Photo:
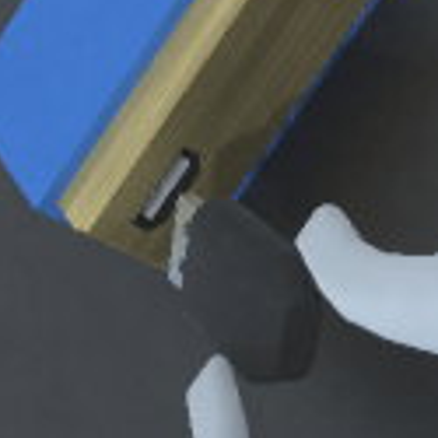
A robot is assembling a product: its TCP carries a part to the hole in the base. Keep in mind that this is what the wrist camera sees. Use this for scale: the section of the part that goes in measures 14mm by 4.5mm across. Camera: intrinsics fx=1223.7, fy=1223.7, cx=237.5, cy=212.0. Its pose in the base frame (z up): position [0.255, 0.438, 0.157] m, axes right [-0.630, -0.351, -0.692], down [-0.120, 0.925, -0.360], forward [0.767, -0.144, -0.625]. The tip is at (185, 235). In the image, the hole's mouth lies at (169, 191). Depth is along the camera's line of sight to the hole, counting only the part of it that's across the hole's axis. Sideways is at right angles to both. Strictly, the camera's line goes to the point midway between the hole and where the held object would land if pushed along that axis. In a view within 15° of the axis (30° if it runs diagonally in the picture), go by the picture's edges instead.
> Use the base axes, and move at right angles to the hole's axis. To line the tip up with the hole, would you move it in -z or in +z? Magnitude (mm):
+z, 1.0 mm

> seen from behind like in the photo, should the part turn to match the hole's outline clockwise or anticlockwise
clockwise

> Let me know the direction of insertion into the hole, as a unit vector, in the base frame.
[0.92, -0.39, 0.00]

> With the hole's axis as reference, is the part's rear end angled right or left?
Right

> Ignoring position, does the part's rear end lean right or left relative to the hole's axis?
Right

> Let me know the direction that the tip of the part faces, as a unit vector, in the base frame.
[0.95, -0.30, -0.07]

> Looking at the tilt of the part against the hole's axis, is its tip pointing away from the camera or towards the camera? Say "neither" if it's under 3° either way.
Away

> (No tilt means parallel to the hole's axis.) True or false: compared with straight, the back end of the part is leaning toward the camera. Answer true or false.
true

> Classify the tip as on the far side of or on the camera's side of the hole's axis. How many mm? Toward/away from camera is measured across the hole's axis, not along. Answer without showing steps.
Far side, 1.8 mm

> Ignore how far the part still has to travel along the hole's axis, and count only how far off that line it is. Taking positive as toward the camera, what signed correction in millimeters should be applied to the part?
+1.8 mm

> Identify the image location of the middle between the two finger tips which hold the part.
(262, 304)

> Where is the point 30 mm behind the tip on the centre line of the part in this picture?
(277, 320)

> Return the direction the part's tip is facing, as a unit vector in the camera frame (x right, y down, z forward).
[-0.45, -0.37, 0.81]

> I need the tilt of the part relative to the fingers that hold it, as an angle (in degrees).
22°

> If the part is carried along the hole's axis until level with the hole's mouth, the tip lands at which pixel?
(163, 209)

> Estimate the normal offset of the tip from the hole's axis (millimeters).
3.1 mm
